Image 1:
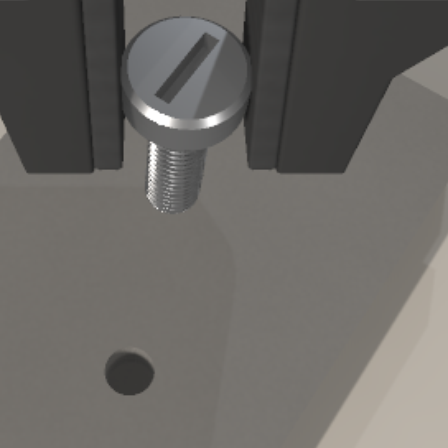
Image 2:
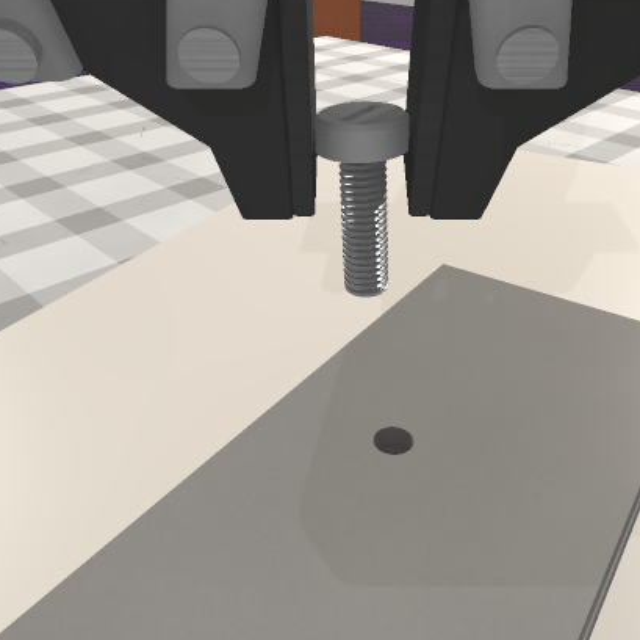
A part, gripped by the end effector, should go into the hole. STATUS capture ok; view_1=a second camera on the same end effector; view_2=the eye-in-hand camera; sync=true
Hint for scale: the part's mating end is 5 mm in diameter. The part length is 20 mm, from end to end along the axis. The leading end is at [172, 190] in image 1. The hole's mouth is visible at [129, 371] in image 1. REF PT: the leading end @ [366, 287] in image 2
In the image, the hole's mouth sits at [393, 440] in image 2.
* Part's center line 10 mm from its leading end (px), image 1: [178, 135]
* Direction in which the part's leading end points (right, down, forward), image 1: [-0.04, 0.37, 0.93]
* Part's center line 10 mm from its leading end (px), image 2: [363, 203]
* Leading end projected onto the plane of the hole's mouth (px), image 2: [362, 485]
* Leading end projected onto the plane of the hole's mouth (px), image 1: [168, 301]

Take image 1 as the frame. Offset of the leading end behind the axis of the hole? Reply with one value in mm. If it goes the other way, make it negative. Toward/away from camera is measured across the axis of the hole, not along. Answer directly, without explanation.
+8

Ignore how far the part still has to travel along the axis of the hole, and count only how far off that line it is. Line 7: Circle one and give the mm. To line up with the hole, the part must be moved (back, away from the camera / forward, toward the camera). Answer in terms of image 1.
Forward, toward the camera, 8 mm

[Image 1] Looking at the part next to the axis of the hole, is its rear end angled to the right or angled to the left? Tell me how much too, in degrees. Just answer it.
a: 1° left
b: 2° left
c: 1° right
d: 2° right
d

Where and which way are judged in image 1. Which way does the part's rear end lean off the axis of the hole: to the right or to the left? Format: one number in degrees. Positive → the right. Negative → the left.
+2

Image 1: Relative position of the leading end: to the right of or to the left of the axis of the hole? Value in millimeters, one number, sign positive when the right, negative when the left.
+5

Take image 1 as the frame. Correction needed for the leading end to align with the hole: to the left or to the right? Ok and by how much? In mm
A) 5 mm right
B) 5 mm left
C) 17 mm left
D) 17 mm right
B
